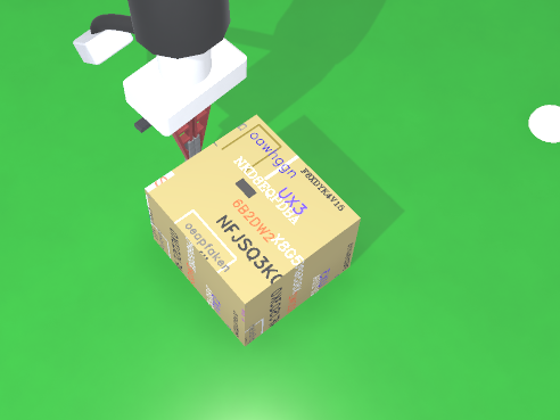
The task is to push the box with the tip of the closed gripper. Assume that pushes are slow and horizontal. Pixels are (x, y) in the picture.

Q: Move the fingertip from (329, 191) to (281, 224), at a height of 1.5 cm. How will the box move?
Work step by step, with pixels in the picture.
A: In the picture, it goes mostly left.
The center of mass is at (250, 229). Projected to the push's height, it's at (250, 245).
The push's line passes through the center of mass.
Pushing left, through the center of mass, slides it with almost no turn.
Answer: It slides along with almost no turn.
